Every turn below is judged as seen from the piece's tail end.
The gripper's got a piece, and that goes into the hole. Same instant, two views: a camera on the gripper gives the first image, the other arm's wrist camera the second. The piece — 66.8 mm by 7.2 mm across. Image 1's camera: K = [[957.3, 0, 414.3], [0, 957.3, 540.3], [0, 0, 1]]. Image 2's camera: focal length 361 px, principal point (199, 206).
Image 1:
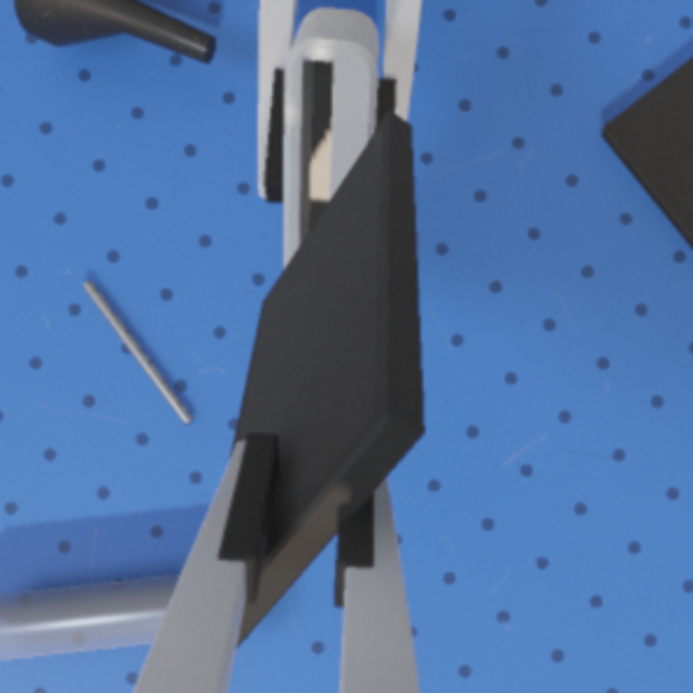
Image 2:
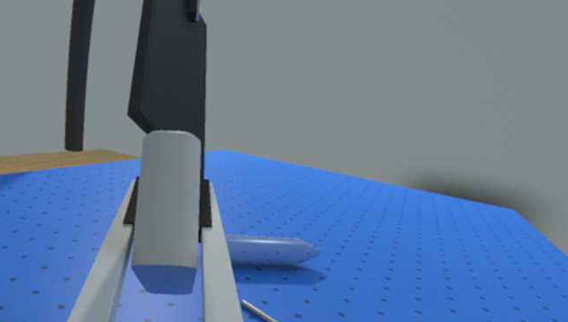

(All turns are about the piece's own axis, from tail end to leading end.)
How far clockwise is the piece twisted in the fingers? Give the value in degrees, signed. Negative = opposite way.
+30
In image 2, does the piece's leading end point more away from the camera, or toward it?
Toward
